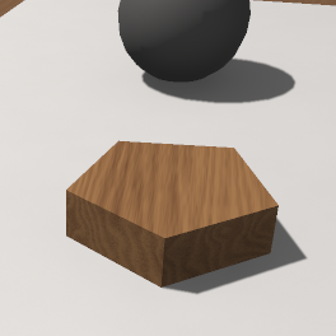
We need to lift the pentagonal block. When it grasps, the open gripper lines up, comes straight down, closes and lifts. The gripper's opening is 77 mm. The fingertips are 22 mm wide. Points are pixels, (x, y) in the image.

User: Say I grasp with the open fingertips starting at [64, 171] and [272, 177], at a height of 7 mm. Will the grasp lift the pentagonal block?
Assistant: Yes.
